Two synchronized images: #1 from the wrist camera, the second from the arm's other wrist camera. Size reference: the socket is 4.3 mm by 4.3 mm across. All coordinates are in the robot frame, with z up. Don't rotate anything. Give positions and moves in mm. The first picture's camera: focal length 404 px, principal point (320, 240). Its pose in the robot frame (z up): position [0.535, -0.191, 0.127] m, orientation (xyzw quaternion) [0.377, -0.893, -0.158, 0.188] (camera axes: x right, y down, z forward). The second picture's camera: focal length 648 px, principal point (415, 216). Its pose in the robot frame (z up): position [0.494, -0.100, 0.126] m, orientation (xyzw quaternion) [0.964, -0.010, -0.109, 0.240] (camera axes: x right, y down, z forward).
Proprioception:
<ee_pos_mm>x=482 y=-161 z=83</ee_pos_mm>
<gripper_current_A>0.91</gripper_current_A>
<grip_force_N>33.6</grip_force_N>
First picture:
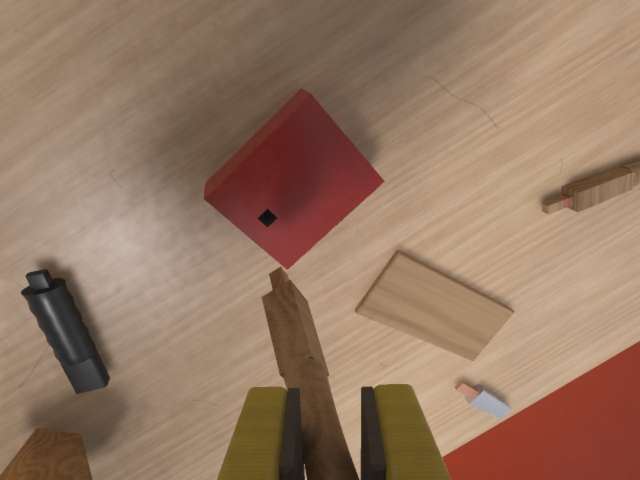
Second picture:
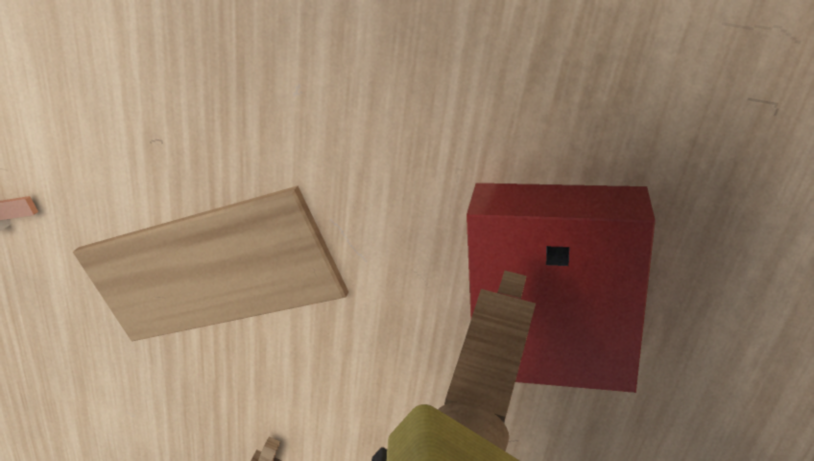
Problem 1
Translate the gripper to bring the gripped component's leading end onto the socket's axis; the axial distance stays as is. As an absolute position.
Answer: x=489 y=-167 z=83
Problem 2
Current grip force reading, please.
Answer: 33.6 N
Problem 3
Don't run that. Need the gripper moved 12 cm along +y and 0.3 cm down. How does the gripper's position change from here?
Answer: x=0 y=120 z=-3
